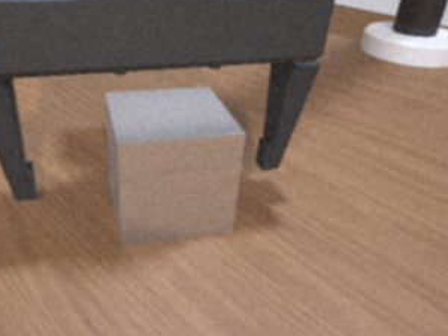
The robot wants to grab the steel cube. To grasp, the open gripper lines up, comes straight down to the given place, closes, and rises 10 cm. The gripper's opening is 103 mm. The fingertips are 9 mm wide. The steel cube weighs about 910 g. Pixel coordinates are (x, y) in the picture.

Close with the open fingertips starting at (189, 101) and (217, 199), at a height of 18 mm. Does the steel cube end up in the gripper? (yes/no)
no
